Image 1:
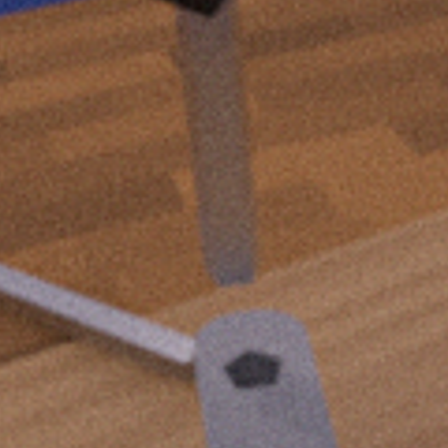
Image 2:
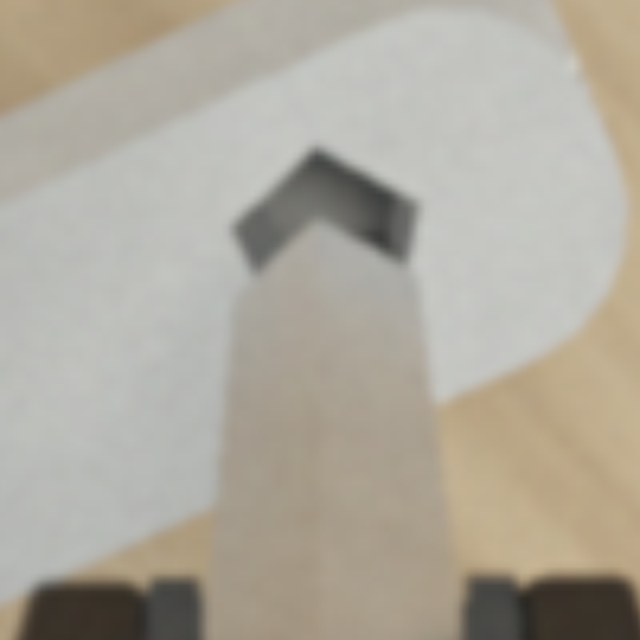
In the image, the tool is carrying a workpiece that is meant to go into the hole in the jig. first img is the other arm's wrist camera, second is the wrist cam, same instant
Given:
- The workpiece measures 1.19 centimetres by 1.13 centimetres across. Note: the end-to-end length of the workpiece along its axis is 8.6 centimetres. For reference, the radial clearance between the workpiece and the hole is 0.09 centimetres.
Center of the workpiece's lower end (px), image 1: (233, 271)
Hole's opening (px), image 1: (253, 369)
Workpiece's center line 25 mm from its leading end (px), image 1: (223, 169)
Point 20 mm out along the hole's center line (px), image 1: (246, 299)
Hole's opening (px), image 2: (329, 246)
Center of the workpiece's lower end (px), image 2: (329, 315)
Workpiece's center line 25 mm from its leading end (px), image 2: (332, 428)
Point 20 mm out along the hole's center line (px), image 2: (330, 318)
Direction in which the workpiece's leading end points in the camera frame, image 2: [-0.02, -0.42, 0.91]
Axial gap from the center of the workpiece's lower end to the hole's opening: 27.2 mm
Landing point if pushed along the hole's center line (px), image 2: (327, 217)
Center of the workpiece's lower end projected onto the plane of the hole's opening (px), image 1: (244, 368)

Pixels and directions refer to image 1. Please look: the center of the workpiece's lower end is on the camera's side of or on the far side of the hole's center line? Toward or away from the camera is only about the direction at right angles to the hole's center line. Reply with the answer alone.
Far side

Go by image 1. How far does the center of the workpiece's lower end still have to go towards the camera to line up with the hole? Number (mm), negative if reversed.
0.7

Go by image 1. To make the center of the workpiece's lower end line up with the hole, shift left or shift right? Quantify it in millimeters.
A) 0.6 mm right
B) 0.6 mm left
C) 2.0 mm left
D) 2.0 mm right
D

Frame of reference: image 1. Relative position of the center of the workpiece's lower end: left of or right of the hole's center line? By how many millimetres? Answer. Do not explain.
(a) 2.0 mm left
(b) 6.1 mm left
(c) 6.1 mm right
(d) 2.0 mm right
a

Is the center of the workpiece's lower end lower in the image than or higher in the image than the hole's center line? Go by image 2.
Higher

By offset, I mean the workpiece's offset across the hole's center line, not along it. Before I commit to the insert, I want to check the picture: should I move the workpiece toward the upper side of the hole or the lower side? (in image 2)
Move it toward the lower side in the picture.
